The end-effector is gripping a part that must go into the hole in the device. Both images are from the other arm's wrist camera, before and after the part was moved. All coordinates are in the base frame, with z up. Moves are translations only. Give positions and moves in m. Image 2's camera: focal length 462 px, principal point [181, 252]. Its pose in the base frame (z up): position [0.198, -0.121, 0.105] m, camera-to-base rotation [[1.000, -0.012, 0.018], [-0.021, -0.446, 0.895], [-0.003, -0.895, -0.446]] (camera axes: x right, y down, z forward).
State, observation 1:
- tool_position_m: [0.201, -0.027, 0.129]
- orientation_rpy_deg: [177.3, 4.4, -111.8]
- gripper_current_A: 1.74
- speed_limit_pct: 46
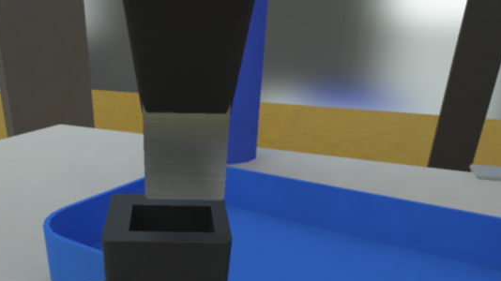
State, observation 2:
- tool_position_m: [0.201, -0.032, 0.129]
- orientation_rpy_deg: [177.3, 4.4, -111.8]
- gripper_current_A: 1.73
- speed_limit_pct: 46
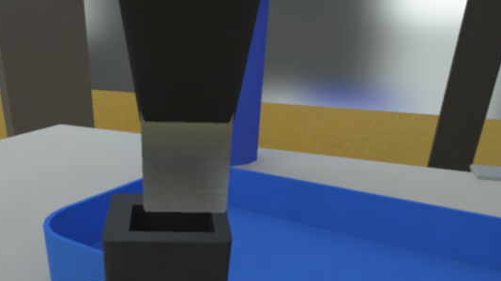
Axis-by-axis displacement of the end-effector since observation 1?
[0.000, -0.005, 0.000]
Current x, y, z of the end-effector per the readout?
[0.201, -0.032, 0.129]
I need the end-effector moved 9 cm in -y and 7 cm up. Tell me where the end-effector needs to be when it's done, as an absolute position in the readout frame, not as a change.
[0.201, -0.122, 0.199]
